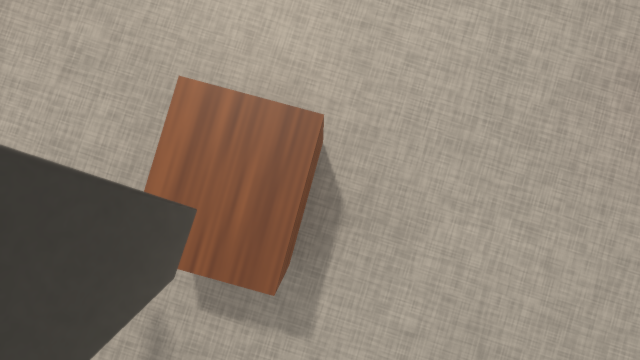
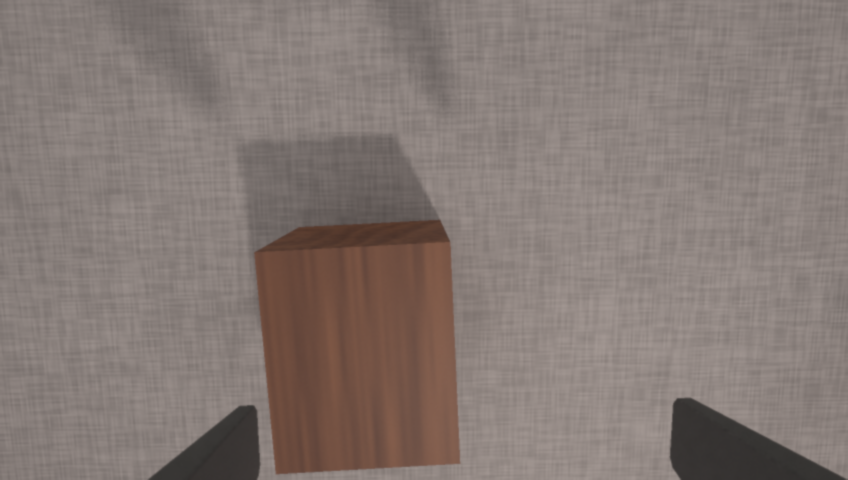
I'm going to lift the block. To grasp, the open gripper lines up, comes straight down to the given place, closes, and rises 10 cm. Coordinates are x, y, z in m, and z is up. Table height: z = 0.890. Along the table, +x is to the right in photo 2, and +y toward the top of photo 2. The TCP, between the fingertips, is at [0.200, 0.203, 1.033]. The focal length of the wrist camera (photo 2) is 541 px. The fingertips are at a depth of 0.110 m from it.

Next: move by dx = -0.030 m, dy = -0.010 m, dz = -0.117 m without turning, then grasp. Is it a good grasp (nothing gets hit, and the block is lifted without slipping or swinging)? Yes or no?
Yes

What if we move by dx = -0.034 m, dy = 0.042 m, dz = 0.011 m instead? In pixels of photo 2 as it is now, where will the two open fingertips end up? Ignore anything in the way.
[29, 238] and [523, 232]

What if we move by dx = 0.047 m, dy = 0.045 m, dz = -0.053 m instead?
[467, 198] and [754, 195]
